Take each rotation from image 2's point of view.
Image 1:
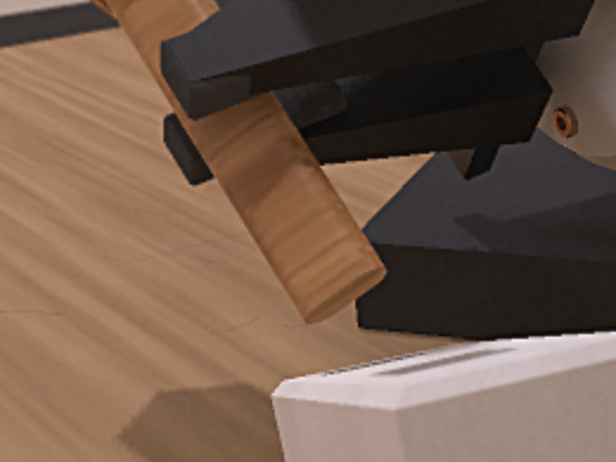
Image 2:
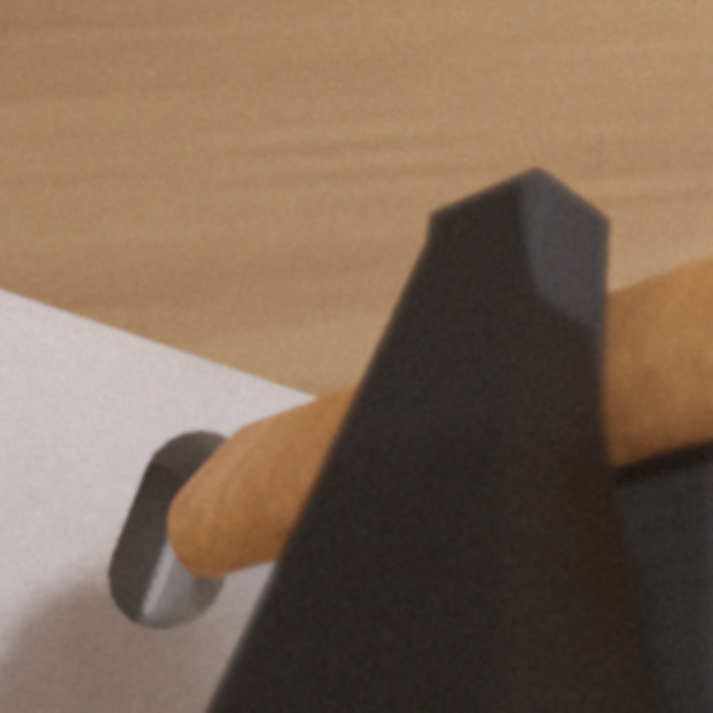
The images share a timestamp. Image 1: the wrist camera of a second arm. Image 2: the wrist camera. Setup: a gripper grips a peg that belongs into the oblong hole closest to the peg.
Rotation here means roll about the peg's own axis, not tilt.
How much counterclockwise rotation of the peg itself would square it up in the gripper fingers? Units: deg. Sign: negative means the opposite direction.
30
